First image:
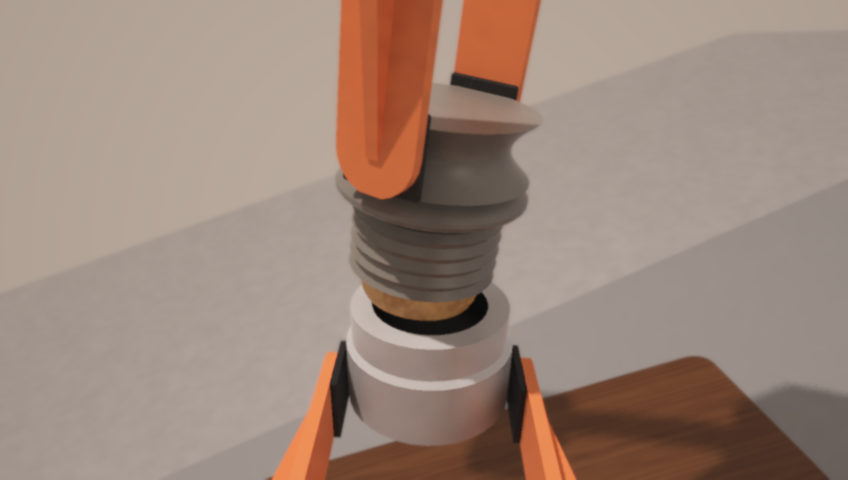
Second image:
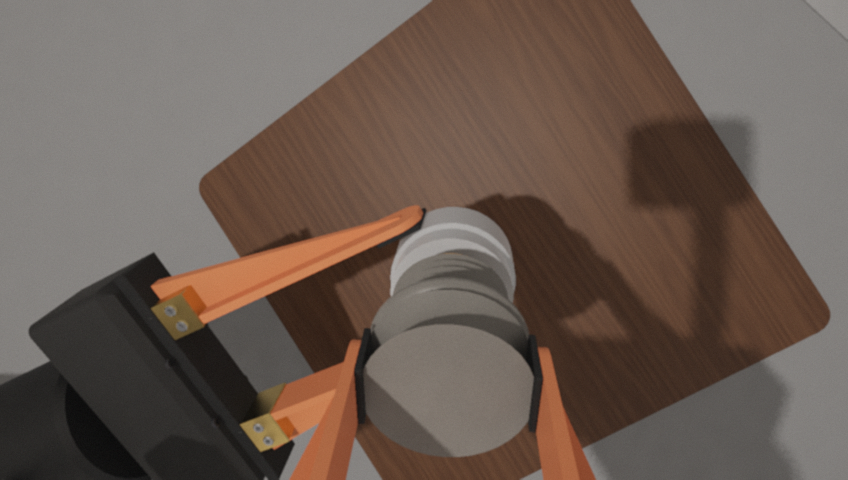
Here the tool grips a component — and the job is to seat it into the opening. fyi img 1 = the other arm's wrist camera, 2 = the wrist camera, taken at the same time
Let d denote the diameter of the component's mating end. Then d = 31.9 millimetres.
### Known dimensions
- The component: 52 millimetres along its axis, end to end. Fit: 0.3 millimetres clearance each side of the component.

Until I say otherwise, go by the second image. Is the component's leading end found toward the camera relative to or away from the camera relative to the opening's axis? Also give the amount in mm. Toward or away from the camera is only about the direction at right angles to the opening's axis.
3.7 mm toward
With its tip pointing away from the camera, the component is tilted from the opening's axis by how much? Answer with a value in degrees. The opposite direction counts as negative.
-6
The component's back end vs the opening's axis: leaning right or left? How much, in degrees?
1° right
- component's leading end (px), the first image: (418, 288)
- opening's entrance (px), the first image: (430, 302)
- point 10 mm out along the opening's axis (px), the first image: (430, 270)
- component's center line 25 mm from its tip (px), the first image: (429, 207)
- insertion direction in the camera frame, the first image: [-0.02, 0.91, 0.42]
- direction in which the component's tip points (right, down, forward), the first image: [-0.12, 0.89, 0.45]
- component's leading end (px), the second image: (450, 290)
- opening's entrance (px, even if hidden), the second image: (451, 295)
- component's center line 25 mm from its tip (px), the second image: (449, 334)
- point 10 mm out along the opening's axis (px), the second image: (450, 308)
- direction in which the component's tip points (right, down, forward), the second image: [0.06, -0.47, 0.88]
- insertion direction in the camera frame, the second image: [0.08, -0.37, 0.92]
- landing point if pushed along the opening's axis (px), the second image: (450, 286)
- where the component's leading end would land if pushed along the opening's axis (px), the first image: (418, 299)
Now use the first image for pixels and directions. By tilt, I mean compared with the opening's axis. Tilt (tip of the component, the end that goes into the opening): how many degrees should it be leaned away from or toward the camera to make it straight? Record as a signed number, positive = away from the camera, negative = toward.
-2°
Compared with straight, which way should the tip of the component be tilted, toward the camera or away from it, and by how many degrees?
Toward the camera, 2°
